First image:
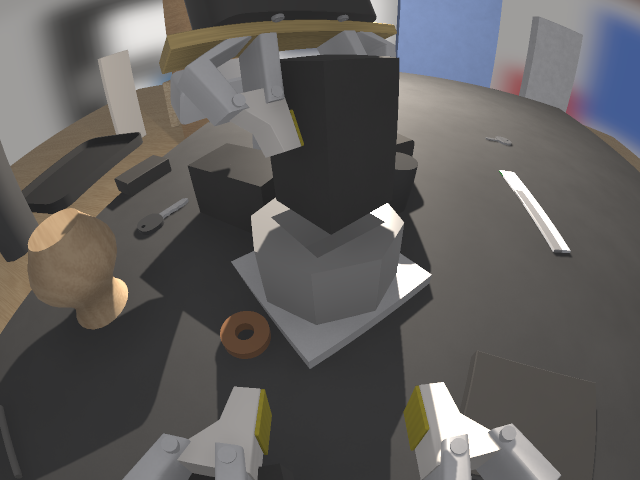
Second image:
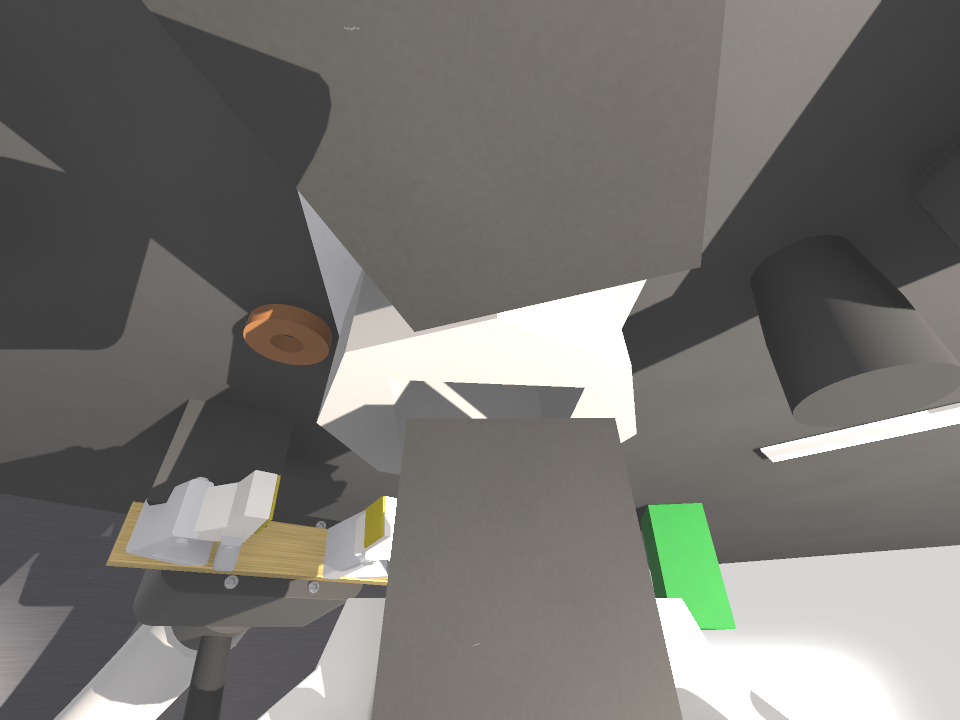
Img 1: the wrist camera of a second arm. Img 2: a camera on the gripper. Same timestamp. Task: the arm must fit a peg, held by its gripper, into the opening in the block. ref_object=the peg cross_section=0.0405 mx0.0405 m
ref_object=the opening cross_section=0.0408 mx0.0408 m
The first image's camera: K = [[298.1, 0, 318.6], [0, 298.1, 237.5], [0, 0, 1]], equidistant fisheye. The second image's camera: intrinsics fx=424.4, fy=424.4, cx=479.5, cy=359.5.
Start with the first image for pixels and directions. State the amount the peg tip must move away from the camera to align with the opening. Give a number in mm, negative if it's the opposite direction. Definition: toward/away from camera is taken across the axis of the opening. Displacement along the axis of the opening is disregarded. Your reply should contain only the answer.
-4

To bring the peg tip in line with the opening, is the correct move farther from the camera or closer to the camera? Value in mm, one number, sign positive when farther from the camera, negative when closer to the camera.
-4

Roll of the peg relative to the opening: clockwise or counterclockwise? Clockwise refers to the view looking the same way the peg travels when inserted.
Counterclockwise
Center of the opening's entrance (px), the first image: [326, 219]
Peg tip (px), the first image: [333, 199]
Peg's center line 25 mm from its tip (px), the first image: [332, 151]
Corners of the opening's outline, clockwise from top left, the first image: [270, 217], [333, 191], [385, 222], [317, 258]
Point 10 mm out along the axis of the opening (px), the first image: [325, 201]
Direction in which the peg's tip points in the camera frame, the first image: [0.05, 0.79, 0.61]
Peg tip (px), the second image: [505, 462]
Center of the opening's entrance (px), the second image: [481, 430]
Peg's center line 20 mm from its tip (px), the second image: [509, 554]
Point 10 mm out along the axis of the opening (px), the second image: [481, 469]
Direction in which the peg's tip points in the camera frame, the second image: [0.00, -0.79, 0.61]
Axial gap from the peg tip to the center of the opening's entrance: 9 mm
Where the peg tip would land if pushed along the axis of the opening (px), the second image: [504, 429]
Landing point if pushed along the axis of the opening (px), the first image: [334, 214]

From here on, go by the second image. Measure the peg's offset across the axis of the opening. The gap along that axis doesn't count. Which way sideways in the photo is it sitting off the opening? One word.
right

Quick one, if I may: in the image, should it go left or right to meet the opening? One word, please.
left
